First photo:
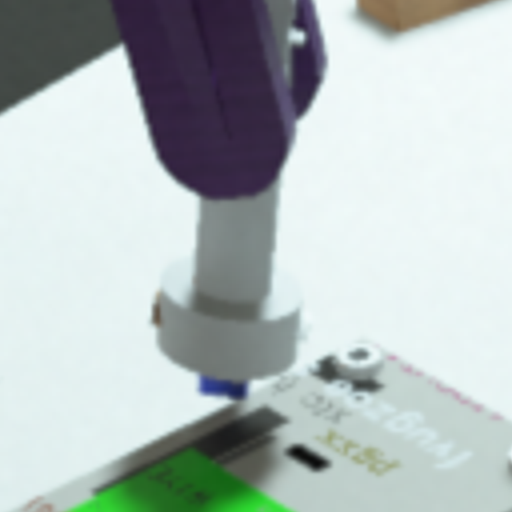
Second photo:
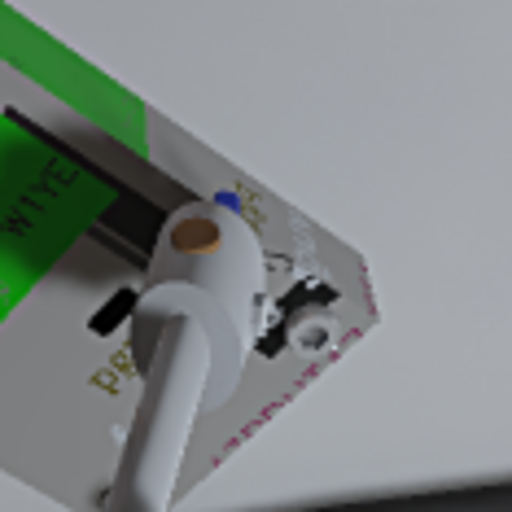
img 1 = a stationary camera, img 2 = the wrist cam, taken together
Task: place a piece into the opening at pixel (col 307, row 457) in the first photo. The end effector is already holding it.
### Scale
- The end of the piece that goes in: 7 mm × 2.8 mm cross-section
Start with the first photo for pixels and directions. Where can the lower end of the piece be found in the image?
[223, 390]
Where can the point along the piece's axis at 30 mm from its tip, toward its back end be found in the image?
[235, 239]
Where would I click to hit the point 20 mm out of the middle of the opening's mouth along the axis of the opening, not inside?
[300, 327]
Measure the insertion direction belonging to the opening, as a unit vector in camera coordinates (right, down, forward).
[0.03, 0.87, 0.48]
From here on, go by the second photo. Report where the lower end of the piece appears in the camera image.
[228, 214]
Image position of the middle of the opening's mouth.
[114, 311]
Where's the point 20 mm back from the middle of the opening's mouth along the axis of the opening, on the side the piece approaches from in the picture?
[117, 421]
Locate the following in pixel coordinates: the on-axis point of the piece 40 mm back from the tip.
[139, 495]
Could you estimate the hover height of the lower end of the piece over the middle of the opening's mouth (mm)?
1.7 mm
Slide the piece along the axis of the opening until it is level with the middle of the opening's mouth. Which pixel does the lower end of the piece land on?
[226, 206]
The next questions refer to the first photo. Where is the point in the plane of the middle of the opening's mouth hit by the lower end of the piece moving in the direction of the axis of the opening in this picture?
[223, 401]
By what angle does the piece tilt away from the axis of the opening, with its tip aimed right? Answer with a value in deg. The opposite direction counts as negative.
-6
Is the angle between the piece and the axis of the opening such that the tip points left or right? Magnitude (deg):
Left, 6°
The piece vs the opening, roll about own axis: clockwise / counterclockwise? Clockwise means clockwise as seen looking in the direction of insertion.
Counterclockwise
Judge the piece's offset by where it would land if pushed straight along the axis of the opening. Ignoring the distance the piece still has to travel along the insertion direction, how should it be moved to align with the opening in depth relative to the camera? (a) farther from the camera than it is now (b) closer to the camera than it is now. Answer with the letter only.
b
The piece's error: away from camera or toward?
Away from the camera.
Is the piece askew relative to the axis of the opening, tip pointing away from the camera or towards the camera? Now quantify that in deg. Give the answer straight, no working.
Away, 17°
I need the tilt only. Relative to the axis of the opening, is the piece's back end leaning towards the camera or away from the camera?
Towards
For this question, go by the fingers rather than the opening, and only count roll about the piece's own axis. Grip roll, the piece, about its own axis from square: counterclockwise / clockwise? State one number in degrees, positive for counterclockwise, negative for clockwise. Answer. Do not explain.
6
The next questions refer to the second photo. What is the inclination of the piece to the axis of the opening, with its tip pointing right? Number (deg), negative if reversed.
16
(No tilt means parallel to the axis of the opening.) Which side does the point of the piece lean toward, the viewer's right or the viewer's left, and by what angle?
The viewer's right, 16°
